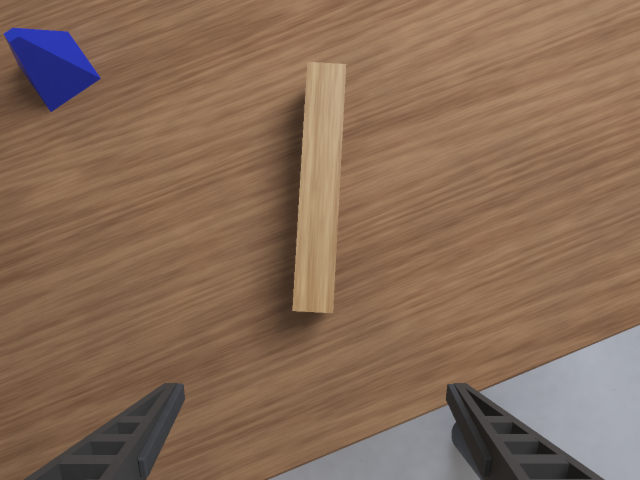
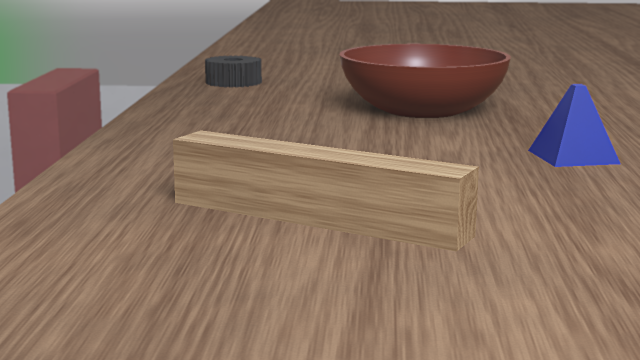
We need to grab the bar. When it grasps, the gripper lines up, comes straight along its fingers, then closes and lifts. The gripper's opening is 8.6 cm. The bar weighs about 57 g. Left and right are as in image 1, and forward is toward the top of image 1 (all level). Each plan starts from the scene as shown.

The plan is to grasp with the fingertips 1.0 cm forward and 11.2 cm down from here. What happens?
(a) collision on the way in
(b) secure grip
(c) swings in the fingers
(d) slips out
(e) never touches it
e

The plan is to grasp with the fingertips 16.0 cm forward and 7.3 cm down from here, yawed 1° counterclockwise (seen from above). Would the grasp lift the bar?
No

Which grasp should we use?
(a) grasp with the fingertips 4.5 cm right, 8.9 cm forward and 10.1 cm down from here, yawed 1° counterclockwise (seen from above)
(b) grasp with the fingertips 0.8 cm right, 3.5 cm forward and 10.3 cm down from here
(b)

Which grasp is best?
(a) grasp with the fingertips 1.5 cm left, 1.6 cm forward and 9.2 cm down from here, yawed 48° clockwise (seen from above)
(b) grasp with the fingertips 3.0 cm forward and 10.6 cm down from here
(b)

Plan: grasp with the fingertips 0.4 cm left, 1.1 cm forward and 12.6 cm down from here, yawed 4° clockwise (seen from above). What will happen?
A finger hits the table on the way in.
